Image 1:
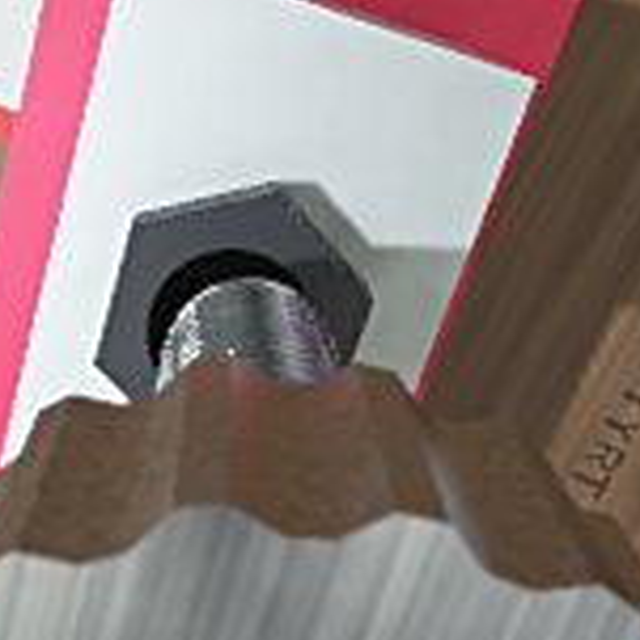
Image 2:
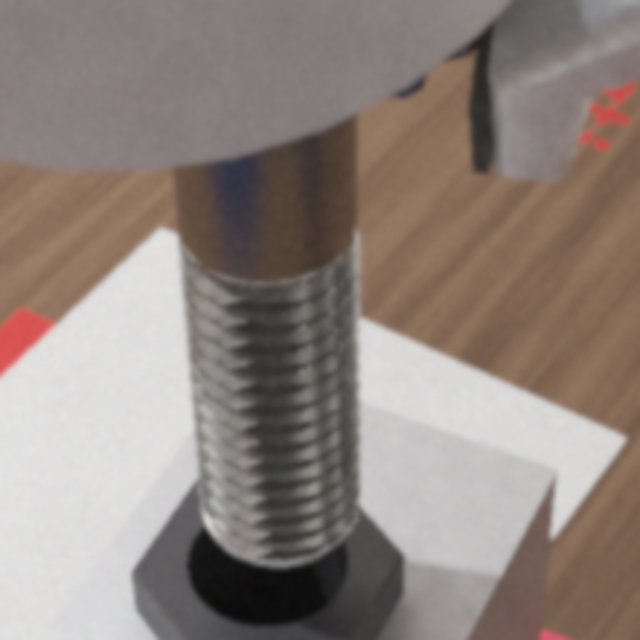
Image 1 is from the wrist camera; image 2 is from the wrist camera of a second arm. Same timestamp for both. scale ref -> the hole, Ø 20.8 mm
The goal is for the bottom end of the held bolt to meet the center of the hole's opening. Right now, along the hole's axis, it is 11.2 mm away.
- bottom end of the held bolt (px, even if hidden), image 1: (249, 361)
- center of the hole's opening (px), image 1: (231, 334)
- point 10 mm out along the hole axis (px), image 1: (231, 358)
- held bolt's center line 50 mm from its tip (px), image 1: (253, 543)
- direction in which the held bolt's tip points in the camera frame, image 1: [0.02, -0.46, 0.89]
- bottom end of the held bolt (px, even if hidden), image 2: (281, 507)
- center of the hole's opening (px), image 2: (267, 561)
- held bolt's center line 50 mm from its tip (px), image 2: (266, 202)
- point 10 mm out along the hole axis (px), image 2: (265, 511)
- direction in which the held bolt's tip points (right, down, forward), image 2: [0.01, 0.72, 0.70]
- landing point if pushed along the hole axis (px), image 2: (283, 563)
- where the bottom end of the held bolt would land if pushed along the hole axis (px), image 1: (248, 335)

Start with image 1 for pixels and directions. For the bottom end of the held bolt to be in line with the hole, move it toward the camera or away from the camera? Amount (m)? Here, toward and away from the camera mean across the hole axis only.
toward, 0.0001 m

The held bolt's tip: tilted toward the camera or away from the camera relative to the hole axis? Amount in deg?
0 degrees
